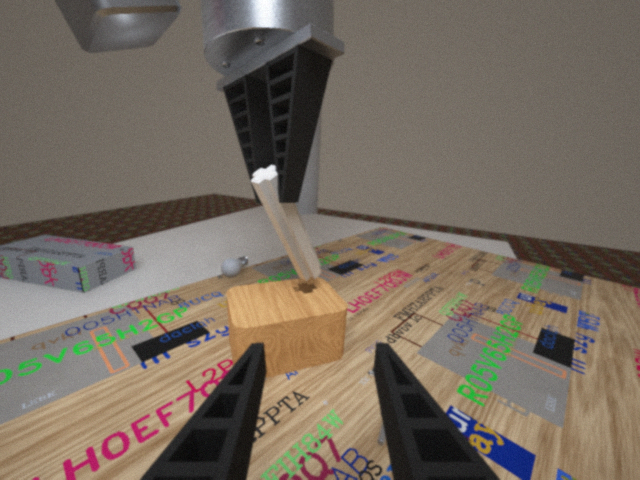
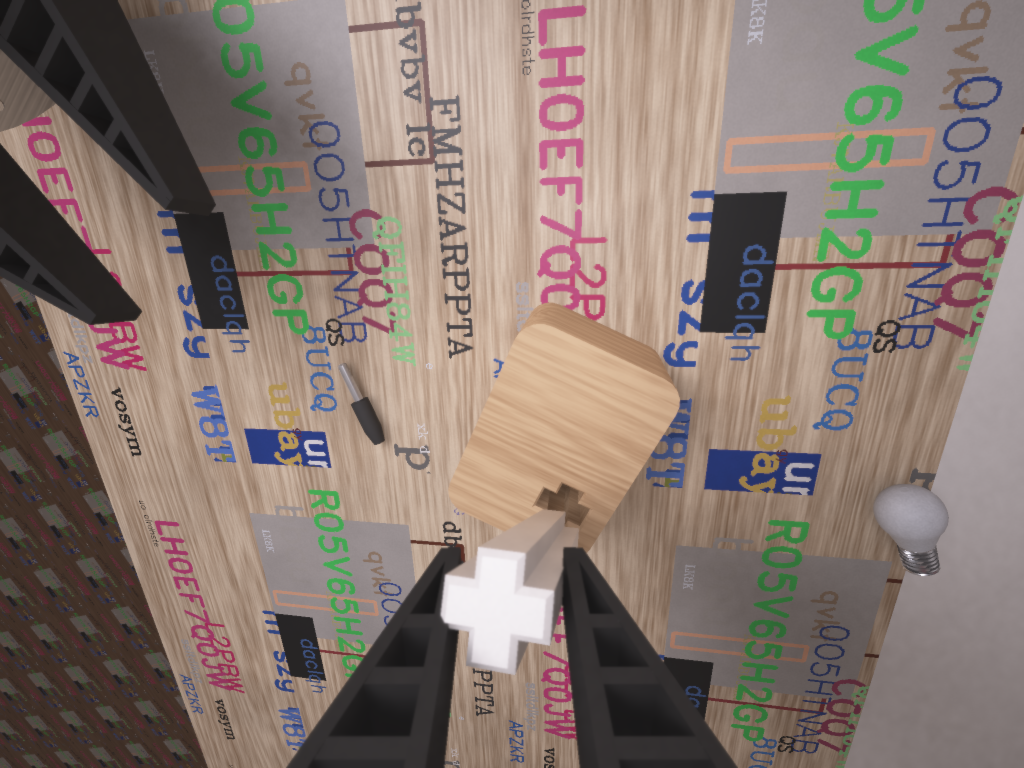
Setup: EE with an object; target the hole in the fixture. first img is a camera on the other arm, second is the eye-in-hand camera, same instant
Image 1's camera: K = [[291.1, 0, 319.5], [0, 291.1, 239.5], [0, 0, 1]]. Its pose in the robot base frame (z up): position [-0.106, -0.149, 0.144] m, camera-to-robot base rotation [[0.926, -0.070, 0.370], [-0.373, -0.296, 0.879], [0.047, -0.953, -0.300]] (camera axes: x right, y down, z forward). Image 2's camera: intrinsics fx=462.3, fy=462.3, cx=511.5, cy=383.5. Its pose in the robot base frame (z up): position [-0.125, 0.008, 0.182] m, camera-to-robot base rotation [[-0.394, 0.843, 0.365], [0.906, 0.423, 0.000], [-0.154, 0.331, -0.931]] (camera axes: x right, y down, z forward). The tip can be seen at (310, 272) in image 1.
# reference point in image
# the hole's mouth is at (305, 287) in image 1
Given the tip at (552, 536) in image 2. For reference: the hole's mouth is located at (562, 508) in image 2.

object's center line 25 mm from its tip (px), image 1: (300, 249)
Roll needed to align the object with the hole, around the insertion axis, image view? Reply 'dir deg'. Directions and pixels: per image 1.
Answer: cw 23
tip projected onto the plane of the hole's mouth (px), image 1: (310, 287)
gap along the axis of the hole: 13 mm
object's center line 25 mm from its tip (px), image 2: (543, 547)
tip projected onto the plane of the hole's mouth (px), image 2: (555, 514)
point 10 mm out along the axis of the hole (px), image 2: (560, 525)
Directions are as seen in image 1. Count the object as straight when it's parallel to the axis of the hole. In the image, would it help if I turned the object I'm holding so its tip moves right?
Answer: No
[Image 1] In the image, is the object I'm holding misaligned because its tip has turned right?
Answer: Yes
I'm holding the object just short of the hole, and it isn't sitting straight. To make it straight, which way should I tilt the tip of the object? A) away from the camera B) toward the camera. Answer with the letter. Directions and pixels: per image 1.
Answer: B
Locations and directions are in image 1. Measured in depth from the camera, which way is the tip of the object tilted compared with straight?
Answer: Away from the camera
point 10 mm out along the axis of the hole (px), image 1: (305, 275)
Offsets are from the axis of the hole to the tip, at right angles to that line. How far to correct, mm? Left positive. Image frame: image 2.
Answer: -2 mm
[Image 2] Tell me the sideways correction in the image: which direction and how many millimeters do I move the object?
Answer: Right, 2 mm
